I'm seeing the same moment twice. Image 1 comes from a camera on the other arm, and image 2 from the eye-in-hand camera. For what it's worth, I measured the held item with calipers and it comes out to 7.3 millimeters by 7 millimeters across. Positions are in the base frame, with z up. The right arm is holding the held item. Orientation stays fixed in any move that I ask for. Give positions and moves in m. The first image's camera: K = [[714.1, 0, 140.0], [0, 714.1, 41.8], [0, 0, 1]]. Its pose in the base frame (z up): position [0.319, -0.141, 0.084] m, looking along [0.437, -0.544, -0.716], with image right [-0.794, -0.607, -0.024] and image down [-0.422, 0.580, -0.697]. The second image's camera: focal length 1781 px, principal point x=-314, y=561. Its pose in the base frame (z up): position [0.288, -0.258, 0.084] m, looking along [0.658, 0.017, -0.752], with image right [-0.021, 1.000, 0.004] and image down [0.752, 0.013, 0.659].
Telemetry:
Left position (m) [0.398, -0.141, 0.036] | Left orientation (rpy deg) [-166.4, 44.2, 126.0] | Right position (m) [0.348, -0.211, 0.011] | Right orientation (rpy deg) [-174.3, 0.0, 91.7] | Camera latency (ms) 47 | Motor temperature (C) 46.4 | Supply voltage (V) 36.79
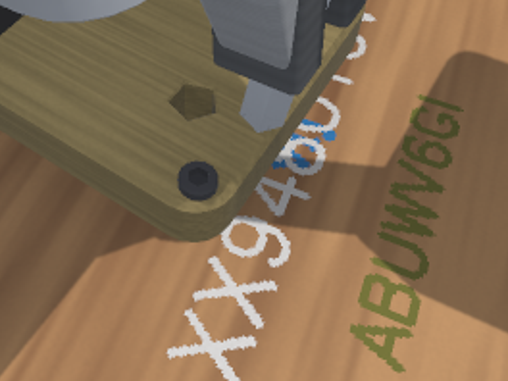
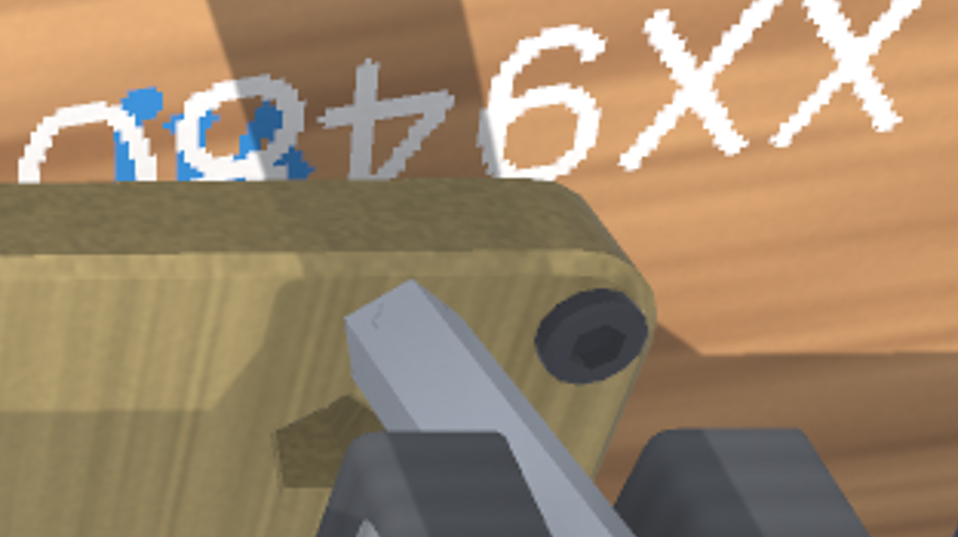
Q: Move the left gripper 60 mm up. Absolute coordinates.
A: [0.398, -0.141, 0.096]
